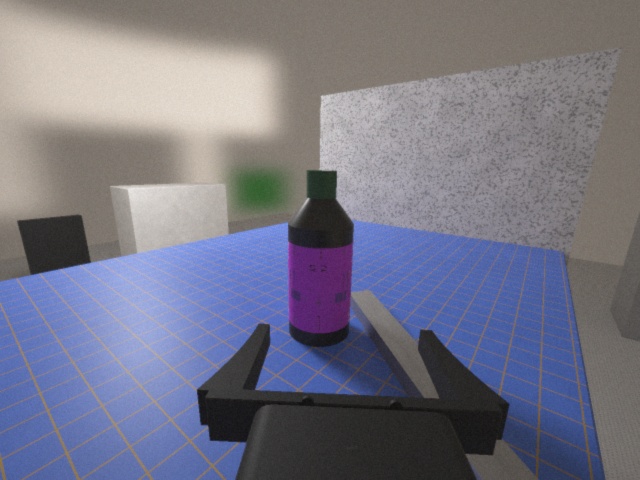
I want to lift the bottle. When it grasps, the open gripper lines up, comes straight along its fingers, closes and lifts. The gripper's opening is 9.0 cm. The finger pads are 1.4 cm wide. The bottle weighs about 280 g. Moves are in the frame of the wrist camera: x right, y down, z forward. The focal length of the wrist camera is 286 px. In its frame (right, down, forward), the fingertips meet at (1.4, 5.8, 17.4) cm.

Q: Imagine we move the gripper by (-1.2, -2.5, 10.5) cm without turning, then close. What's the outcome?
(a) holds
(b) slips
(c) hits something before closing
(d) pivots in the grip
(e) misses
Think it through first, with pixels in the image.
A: Open fingertips: (276, 272) and (368, 275)
Their height above the table: 6.4 cm
Way in: clear.
The fingers overlap it by 2.5 cm from their tips.
Width at the pads: 6.0 cm
Once gripped, the pads press on it about 10° from head-on.
Weight: about 280 g
Center of mass: (320, 269)
The pads can hold that.
Answer: a

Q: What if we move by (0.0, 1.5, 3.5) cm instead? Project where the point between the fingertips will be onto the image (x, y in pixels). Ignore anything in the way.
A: (339, 341)

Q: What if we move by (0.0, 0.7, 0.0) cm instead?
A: (343, 347)
